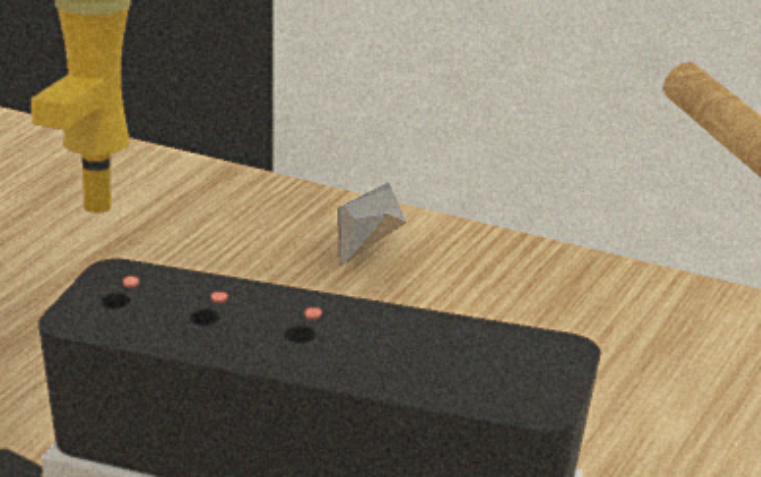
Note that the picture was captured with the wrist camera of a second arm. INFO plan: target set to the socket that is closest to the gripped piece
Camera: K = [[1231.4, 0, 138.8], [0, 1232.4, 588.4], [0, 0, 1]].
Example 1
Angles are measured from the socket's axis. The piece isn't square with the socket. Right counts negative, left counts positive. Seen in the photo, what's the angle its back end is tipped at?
-4°

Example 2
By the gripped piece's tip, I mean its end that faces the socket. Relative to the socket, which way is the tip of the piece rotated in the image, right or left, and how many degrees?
Left, 4 degrees

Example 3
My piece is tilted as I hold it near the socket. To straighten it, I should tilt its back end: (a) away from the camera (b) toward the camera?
b

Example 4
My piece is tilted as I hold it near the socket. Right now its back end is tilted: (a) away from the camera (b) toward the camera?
a

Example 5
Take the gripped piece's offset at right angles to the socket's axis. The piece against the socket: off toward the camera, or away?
away

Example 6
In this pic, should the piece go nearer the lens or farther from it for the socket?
Nearer

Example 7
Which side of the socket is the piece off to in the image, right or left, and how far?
Left, 1 mm
